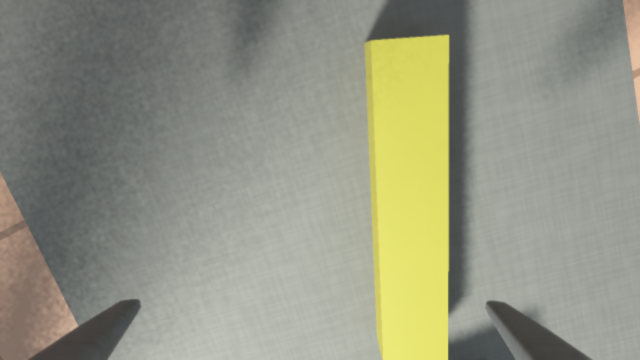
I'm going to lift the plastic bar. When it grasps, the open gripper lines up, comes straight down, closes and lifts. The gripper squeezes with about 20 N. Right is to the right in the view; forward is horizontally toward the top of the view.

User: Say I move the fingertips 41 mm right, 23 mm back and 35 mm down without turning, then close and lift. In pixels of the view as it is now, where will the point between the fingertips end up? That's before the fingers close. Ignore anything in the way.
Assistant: [417, 310]

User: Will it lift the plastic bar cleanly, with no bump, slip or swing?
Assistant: No

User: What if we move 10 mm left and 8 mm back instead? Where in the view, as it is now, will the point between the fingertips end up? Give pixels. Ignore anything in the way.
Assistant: [283, 329]

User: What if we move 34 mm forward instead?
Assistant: [313, 198]

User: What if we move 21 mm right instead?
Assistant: [382, 304]

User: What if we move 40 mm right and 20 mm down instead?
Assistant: [428, 275]

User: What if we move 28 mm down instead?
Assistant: [314, 265]

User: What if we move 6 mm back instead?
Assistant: [313, 321]
